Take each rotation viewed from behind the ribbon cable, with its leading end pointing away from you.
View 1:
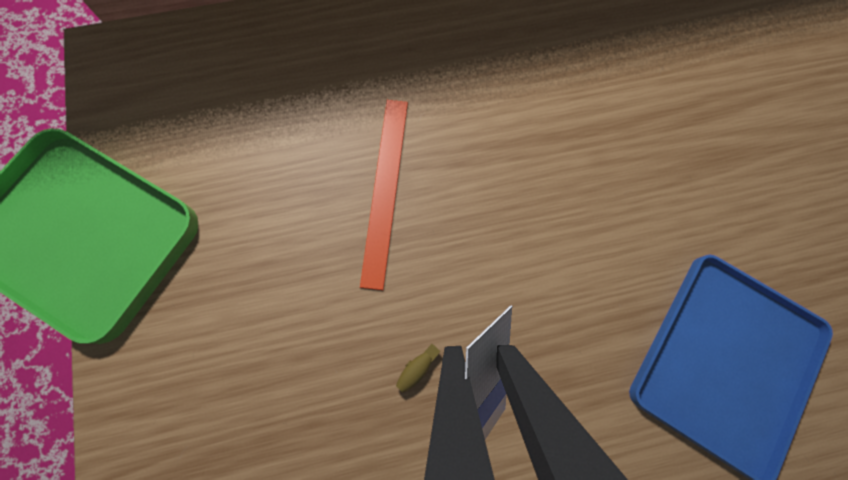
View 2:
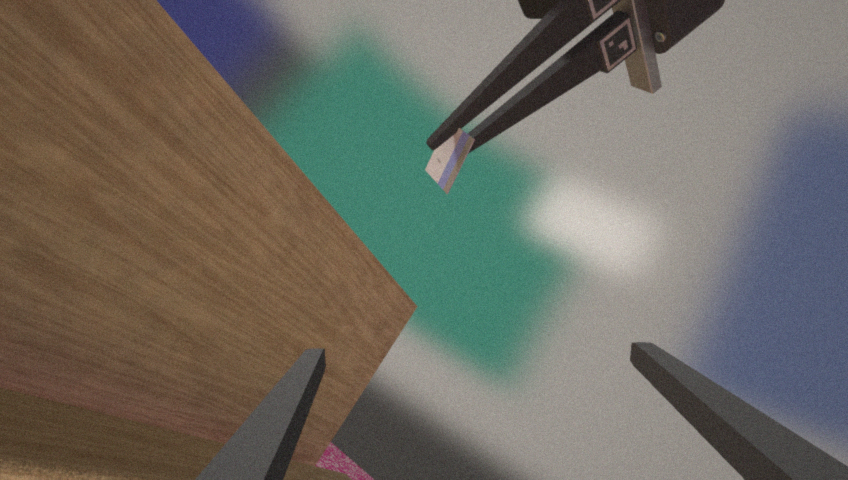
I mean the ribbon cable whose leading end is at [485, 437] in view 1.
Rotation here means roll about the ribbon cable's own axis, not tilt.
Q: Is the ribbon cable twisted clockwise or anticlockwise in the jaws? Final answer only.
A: clockwise

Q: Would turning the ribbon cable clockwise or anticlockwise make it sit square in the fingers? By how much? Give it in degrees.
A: 30° anticlockwise
